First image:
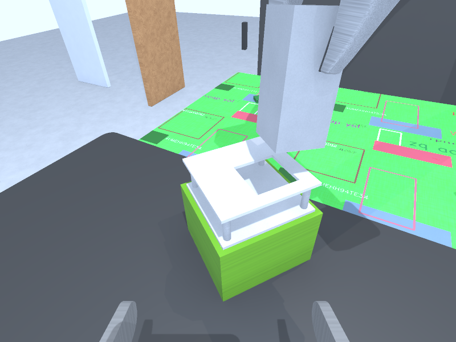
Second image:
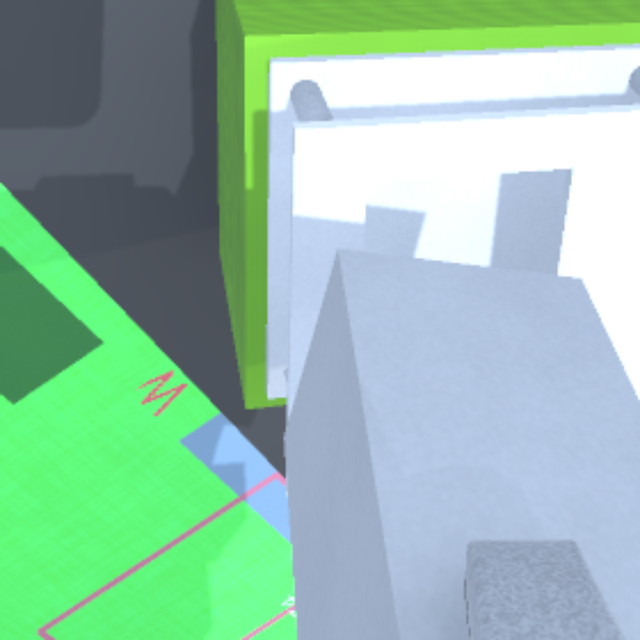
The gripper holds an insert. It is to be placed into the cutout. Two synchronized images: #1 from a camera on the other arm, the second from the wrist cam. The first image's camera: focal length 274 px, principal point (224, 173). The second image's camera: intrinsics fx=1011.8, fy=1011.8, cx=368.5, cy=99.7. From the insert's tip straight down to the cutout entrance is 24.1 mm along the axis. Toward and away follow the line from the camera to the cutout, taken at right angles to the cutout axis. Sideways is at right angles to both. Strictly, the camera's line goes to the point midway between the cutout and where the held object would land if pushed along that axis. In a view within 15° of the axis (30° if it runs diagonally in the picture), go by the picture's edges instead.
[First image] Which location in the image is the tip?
(288, 139)
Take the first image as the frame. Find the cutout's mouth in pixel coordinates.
(265, 173)
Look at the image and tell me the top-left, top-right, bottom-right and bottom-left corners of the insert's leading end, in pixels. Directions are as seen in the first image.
(256, 131), (299, 127), (324, 147), (275, 153)
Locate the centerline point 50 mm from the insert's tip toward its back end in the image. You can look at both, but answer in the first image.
(302, 50)
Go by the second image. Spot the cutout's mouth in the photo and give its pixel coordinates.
(463, 266)
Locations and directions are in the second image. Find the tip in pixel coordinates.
(428, 359)
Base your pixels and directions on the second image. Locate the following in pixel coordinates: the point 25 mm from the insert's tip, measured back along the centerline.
(470, 531)
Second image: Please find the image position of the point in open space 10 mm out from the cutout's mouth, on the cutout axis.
(484, 305)
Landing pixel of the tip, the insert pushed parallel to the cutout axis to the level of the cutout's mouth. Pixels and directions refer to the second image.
(383, 254)
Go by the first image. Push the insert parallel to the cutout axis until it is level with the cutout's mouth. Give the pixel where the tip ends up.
(284, 170)
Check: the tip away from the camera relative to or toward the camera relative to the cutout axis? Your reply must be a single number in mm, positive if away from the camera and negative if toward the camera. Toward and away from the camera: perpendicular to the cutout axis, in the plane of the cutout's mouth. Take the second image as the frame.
-8.5
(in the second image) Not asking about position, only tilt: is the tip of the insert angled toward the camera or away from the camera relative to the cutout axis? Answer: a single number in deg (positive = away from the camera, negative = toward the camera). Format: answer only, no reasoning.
-2
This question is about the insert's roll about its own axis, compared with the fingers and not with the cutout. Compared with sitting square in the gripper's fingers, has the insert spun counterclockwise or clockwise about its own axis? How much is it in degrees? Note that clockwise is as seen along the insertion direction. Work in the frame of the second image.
clockwise, 13 degrees
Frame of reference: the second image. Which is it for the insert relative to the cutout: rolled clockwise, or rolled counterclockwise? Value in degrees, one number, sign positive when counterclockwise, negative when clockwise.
-10
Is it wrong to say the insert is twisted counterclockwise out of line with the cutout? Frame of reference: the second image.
Yes
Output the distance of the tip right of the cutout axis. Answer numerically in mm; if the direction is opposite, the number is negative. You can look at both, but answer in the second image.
-9.8
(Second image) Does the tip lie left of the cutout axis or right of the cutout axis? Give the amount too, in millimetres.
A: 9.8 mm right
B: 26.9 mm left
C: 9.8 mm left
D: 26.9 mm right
C
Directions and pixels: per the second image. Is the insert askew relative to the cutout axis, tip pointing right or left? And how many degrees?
right, 7 degrees
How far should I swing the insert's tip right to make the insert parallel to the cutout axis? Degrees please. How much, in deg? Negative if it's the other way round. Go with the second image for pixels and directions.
-7
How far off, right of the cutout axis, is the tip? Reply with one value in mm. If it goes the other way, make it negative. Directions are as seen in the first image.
12.0
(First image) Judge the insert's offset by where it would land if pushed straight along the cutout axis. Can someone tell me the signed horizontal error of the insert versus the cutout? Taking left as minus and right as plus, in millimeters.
+12.0 mm
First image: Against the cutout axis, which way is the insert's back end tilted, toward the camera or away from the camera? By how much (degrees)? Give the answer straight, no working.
away, 7 degrees
